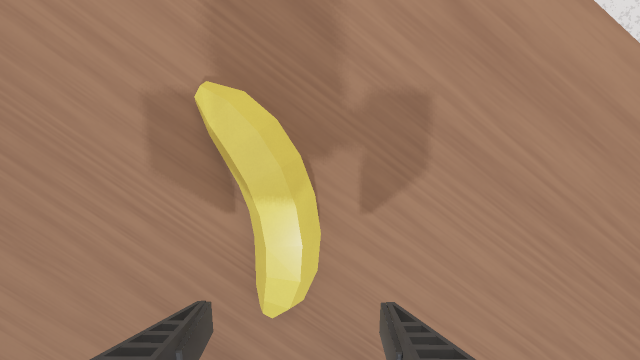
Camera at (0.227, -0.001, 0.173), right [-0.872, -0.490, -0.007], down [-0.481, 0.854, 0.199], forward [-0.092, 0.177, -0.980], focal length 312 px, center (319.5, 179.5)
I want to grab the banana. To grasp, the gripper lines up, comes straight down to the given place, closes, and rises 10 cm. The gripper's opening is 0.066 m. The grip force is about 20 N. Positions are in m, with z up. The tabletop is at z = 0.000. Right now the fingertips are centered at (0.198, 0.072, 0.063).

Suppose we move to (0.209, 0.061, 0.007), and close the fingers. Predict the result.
It's held firmly, and lifts cleanly.

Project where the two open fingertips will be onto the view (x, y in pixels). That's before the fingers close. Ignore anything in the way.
(237, 229) and (354, 230)

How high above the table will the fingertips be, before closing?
0.007 m
